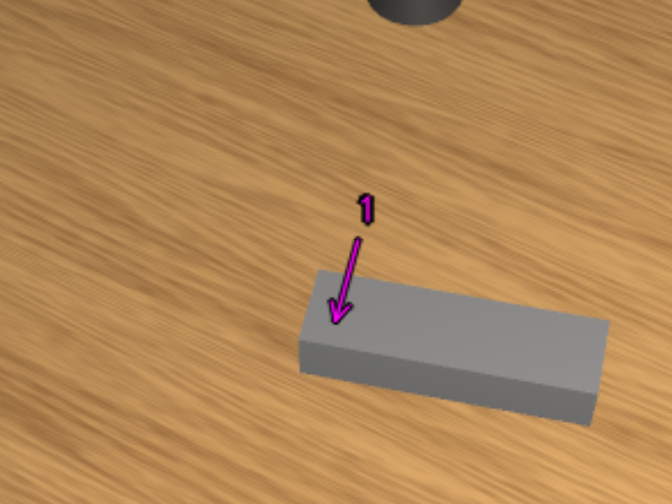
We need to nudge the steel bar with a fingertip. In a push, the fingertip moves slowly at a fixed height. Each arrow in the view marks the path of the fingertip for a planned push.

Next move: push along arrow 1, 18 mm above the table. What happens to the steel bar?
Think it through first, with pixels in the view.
The push goes from (358, 239) to (335, 320).
In the view, it goes mostly down.
The center of mass is at (452, 347). Projected to the push's height, it's at (453, 339).
The push's line passes left of the center of mass.
Pushing down, left of the center of mass, turns it counterclockwise.
Answer: It slides, and turns counterclockwise by about 20° (seen from above).
